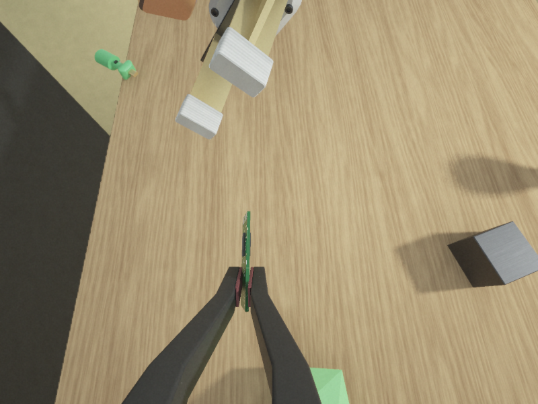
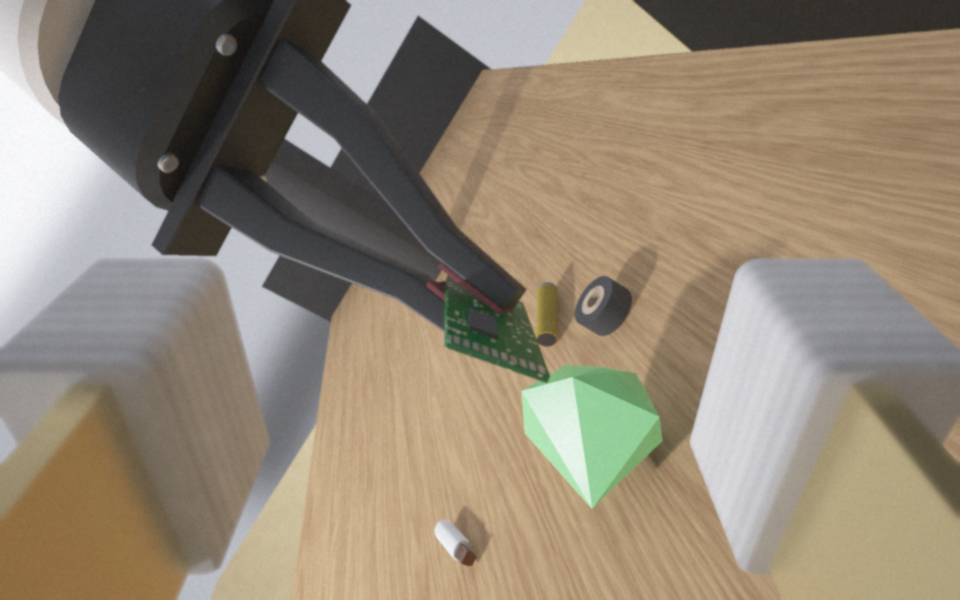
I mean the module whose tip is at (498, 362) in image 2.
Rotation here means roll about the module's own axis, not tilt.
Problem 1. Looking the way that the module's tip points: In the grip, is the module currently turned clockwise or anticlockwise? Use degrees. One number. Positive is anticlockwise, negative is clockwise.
-11

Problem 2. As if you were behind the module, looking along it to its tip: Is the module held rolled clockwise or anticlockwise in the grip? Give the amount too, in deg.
11° clockwise

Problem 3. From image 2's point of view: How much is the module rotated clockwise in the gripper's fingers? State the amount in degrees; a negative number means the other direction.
-11

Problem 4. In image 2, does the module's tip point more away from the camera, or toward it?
Toward
